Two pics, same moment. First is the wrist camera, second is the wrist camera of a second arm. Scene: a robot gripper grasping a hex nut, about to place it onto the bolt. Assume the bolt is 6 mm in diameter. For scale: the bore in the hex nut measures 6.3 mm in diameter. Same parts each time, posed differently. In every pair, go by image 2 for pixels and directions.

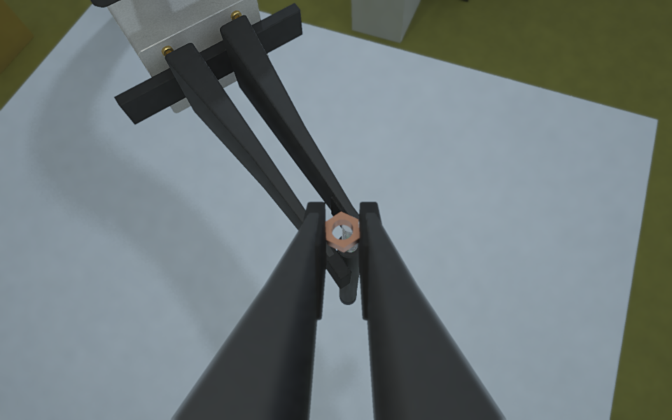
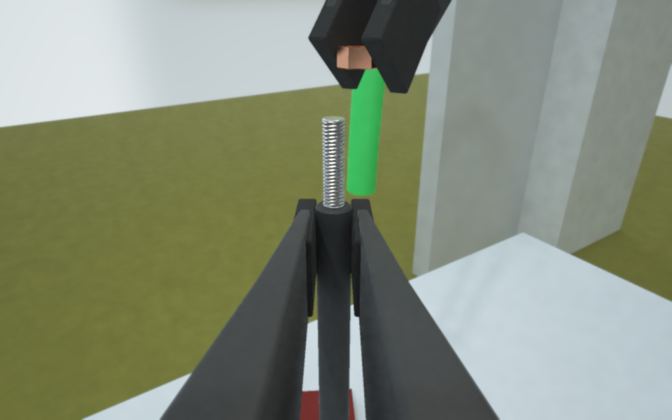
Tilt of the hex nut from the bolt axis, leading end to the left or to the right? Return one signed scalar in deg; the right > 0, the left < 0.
0
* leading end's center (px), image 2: (358, 68)

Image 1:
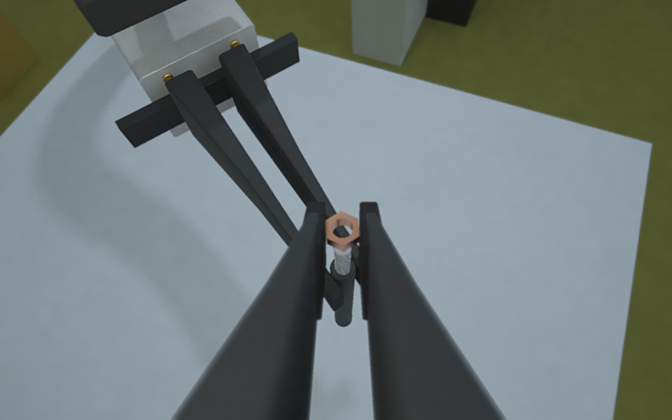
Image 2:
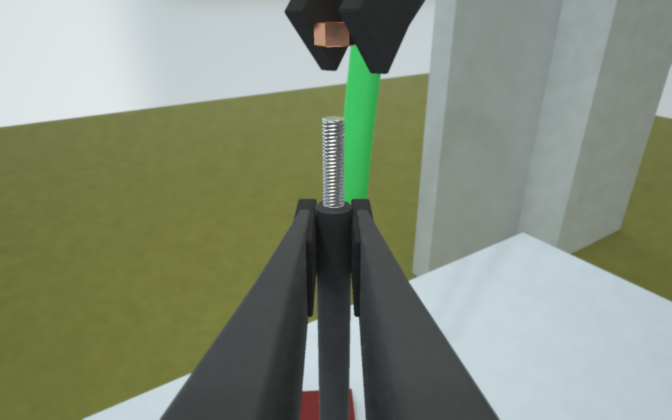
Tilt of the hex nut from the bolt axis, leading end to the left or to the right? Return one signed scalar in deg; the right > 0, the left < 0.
1
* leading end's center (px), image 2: (337, 45)

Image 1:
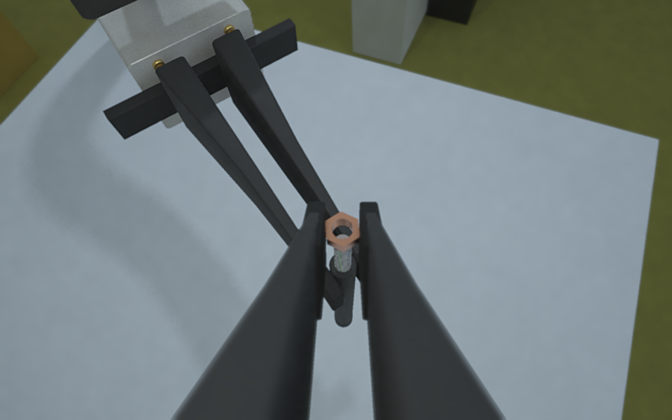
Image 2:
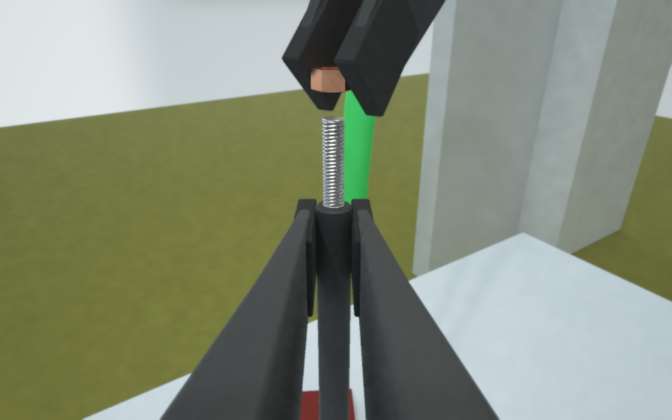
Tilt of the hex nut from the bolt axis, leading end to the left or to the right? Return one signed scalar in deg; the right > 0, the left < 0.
0
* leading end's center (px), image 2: (333, 89)

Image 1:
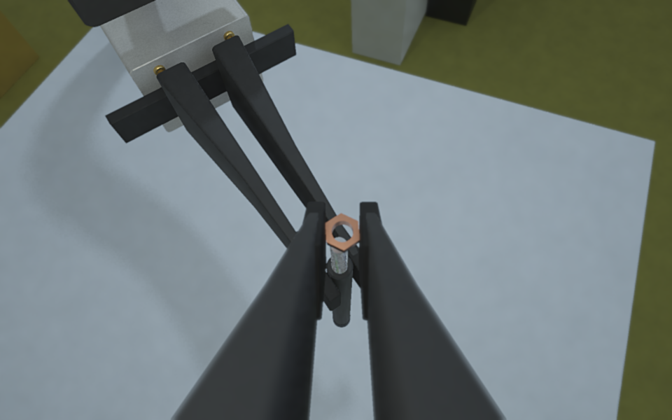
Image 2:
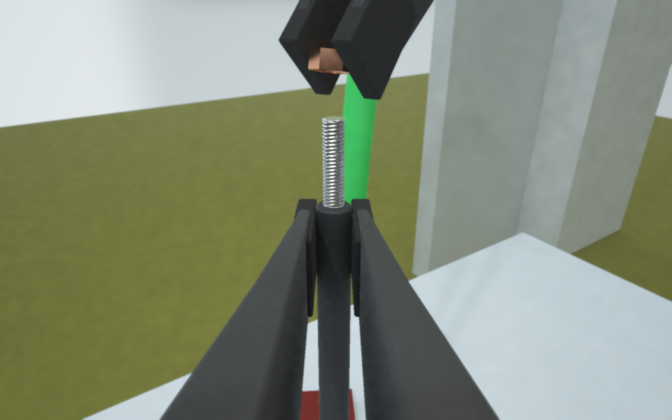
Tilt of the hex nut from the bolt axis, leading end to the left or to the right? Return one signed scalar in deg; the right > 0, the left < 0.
-5
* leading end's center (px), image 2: (330, 72)

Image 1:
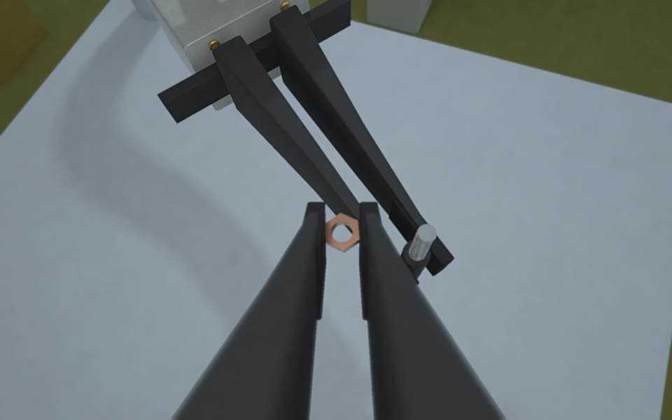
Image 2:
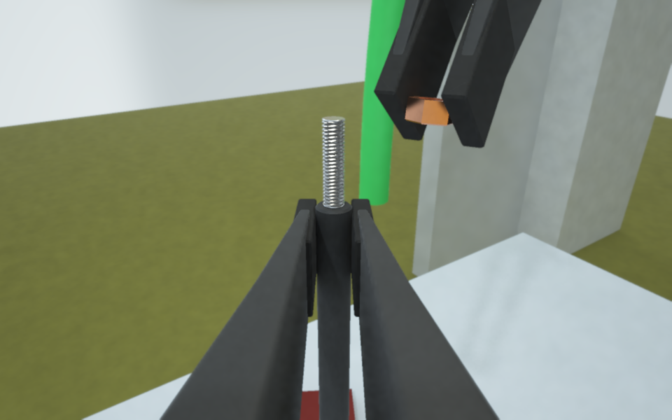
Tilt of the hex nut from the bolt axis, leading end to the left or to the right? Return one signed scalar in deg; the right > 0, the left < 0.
-4
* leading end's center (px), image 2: (429, 122)
